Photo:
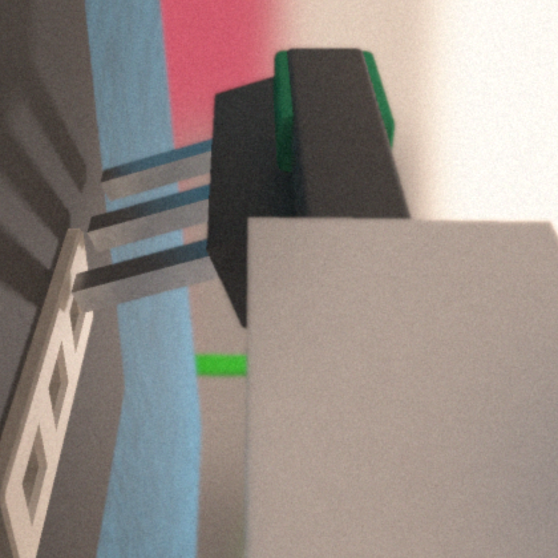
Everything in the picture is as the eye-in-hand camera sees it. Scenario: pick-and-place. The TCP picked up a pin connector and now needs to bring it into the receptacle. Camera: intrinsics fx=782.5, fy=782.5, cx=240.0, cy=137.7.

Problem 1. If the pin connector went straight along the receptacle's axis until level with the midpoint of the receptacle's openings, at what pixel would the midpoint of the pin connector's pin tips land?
[87, 234]
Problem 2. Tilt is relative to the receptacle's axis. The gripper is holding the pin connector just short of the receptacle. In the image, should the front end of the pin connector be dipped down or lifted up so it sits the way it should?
up
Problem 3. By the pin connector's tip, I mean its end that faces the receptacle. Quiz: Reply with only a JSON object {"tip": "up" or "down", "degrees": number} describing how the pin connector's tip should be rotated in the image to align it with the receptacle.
{"tip": "up", "degrees": 14.1}
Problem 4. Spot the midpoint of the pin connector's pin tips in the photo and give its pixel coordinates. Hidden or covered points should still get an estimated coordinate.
[94, 234]
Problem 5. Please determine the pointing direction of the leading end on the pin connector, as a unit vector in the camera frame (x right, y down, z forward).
[-0.95, 0.27, 0.16]
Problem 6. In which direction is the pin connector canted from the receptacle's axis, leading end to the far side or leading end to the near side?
far side
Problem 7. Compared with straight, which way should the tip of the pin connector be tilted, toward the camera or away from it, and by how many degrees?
Toward the camera, 12.6°
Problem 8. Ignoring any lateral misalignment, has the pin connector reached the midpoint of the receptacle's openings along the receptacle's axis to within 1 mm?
yes
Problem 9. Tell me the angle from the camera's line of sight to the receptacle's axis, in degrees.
77.4°
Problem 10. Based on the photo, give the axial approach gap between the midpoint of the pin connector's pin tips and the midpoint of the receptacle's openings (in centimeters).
0.09 cm
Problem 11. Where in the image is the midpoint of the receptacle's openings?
[59, 384]
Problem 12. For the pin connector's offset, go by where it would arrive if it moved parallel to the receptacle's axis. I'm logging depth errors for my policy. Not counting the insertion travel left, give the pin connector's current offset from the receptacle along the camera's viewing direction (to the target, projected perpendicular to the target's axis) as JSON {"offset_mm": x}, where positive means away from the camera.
{"offset_mm": 12.7}
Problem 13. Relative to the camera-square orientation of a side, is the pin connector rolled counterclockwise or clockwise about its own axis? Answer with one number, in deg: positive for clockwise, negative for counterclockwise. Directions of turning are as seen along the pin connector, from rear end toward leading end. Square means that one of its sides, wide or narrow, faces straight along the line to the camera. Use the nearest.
-33.9
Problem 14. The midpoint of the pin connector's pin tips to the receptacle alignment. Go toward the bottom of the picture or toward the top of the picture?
down
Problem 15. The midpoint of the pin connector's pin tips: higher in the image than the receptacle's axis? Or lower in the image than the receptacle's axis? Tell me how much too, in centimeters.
higher, 1.90 cm
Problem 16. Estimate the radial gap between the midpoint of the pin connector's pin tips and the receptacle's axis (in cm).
2.29 cm
